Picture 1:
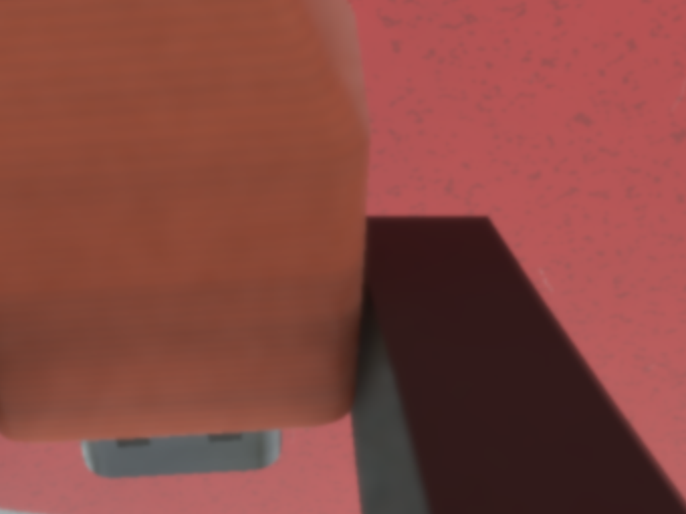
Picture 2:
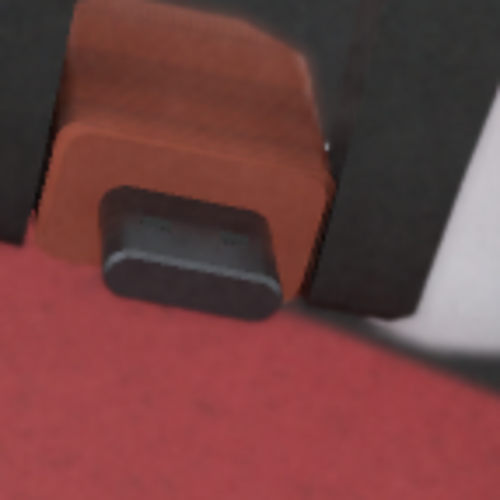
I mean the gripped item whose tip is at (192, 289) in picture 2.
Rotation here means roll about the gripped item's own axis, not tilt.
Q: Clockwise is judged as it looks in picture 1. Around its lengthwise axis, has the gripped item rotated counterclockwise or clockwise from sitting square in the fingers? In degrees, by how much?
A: 1° counterclockwise
